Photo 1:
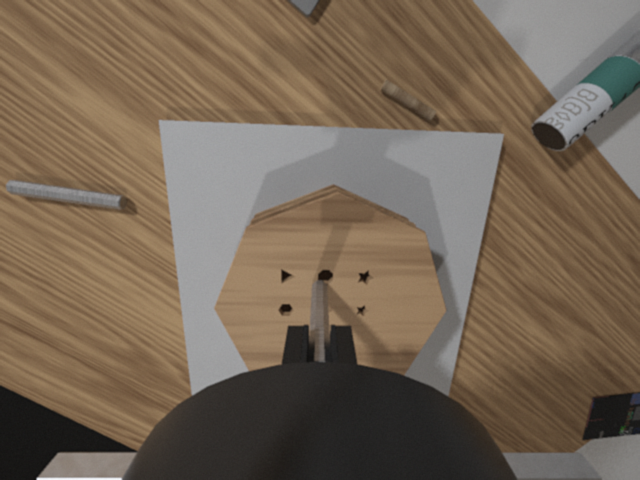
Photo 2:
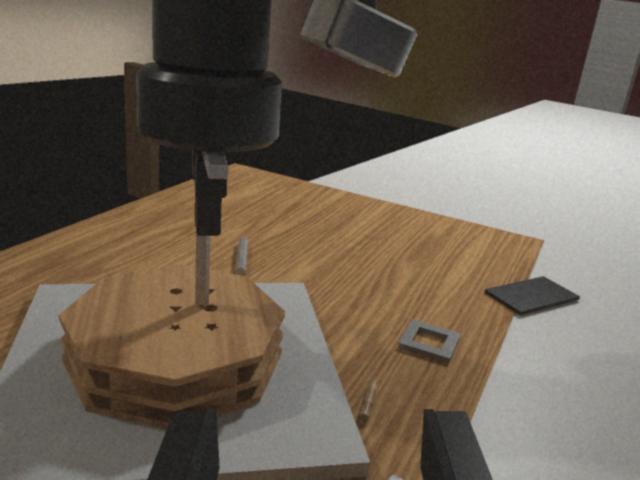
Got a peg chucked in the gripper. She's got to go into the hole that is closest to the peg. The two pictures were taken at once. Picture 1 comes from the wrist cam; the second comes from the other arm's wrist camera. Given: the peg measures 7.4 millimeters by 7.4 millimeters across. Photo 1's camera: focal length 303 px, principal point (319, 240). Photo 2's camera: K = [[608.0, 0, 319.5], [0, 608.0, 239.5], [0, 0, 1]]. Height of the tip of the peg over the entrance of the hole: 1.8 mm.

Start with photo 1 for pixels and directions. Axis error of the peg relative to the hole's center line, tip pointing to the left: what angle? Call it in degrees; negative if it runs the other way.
-2.4
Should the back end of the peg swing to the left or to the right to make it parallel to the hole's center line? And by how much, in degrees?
right, 2.4°
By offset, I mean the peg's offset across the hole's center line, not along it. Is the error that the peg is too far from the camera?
Yes
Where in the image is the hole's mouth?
(325, 277)
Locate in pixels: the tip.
(319, 287)
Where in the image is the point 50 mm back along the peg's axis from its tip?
(319, 356)
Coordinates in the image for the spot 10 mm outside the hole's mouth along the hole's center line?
(327, 286)
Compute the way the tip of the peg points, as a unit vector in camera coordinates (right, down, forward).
[0.00, -0.31, 0.95]
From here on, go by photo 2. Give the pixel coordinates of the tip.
(201, 302)
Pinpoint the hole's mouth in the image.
(210, 307)
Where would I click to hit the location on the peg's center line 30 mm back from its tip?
(202, 252)
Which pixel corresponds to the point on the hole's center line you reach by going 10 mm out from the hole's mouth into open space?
(210, 292)
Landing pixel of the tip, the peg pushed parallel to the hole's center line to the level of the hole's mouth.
(201, 305)
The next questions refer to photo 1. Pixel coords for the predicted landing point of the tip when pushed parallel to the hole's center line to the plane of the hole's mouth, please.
(319, 285)
